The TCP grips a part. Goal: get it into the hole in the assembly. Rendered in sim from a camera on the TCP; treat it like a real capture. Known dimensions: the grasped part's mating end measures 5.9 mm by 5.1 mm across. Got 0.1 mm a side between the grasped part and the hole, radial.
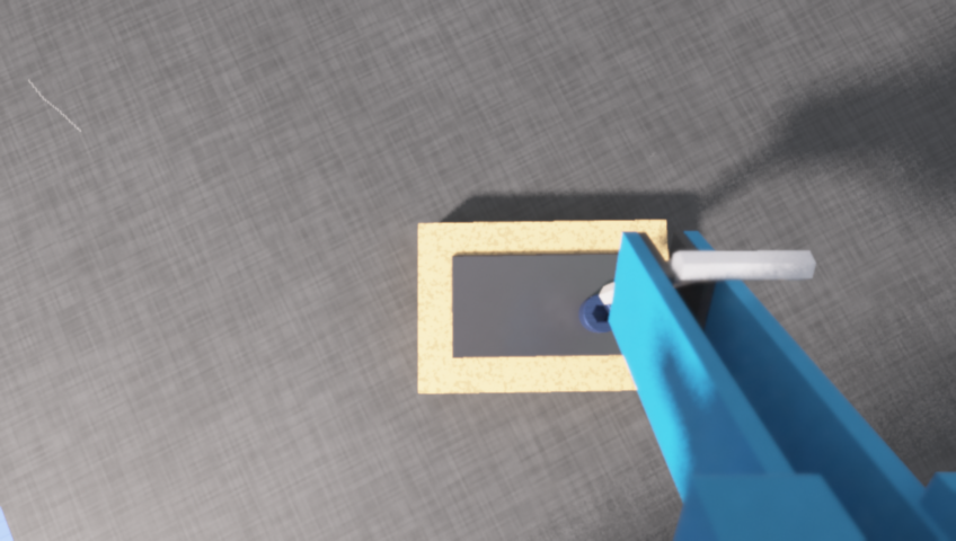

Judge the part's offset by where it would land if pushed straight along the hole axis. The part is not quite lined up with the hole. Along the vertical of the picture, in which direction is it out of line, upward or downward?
Upward
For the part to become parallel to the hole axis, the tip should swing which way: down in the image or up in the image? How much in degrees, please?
1 deg up
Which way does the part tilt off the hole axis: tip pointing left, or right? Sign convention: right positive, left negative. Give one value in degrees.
-1
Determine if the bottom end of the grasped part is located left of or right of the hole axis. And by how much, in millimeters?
1 mm left
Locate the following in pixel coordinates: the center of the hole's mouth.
(602, 313)
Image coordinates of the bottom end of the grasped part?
(608, 295)
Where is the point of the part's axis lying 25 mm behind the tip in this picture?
(635, 286)
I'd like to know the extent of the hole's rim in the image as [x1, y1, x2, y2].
[593, 304, 611, 321]
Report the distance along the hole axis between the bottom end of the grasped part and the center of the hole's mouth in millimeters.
Hard to tell when looking along the axis: probably 10 to 29 mm. A side view would help.
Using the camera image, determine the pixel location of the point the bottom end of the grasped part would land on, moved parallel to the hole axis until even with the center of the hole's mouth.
(597, 298)
